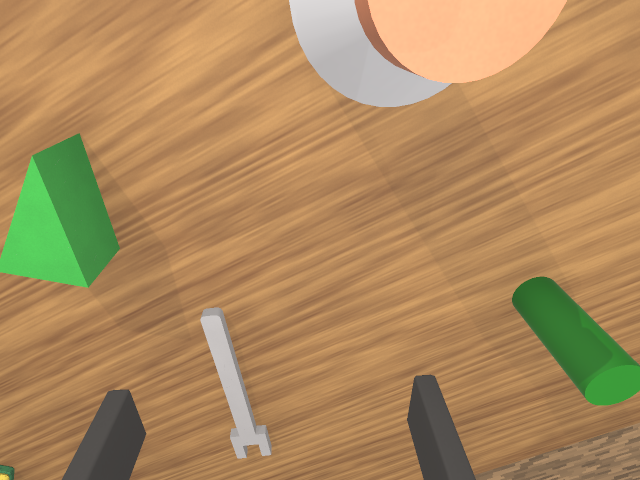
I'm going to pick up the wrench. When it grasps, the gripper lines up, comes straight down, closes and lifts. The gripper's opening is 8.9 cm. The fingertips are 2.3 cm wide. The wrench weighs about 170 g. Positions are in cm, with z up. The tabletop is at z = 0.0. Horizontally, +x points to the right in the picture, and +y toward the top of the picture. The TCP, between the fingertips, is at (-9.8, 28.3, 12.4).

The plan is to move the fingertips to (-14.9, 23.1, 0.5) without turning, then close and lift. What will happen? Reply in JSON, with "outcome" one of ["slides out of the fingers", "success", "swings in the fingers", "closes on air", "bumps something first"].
{"outcome": "slides out of the fingers"}
